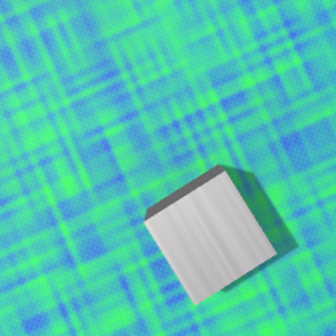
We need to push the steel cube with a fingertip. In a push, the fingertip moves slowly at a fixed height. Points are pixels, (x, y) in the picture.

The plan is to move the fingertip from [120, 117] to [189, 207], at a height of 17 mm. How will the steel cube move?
It slides along with almost no turn.
